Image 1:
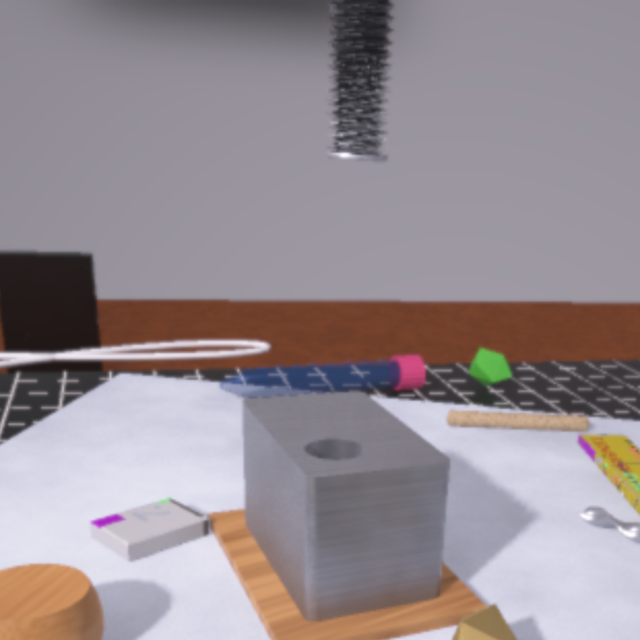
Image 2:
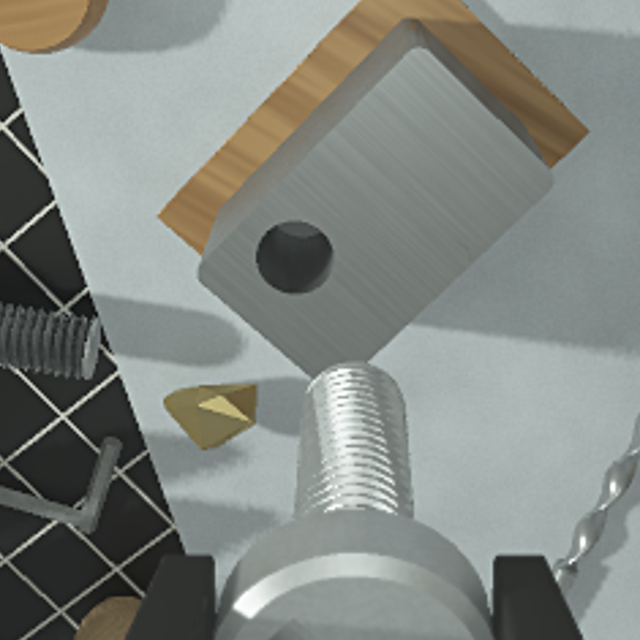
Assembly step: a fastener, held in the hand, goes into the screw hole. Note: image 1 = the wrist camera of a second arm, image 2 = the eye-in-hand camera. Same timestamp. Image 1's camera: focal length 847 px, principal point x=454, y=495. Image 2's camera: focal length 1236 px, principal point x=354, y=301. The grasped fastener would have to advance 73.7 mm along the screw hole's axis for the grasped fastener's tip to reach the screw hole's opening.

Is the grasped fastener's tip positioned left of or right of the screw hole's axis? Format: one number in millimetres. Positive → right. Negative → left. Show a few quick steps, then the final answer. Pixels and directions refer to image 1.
Leading end at x=357, y=159, screw hole at x=334, y=449
Gap along the axis ≈ 73.7 mm
Pushed straight in, it lands at x=349, y=435
Its miss has a component of 14.9 px right
Scale that way ≈ 3.6 px/mm
Offset = 14.9 / 3.6 = 4.1 mm
Answer: 4.1
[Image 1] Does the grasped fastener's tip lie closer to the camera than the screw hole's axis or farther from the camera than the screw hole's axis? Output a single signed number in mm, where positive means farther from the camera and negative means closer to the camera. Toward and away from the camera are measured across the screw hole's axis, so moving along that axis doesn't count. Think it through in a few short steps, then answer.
Image 1: leading end at x=357, y=159, screw hole at x=334, y=449
Image 2: leading end at x=354, y=406, screw hole at x=295, y=258
Let g be the gap along the axis, d the offset away from image 1's camera, and s the offset to the right in image 1
s ≈ 4.1 mm
In image 1 it looks 73.2 mm out along the axis: 0.94 g + 0.35 d = 73.2
In image 2 it looks 12.1 mm across the axis (right is positive): 0.83 d + 0.56 s = 12.1
Solving: g = 73.5 mm, d = 11.8 mm
Answer: 11.8
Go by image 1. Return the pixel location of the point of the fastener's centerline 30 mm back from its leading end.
x=361, y=24
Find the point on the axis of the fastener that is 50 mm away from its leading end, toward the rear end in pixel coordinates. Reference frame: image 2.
x=354, y=593
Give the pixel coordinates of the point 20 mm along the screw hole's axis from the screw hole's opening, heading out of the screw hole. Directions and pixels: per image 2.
x=290, y=291
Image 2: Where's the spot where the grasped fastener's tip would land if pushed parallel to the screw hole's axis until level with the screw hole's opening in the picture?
x=354, y=252
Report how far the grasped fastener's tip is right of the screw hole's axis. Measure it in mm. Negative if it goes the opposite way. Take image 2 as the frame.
12.2
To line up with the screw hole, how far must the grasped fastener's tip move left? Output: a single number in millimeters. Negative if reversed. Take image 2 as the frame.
12.2
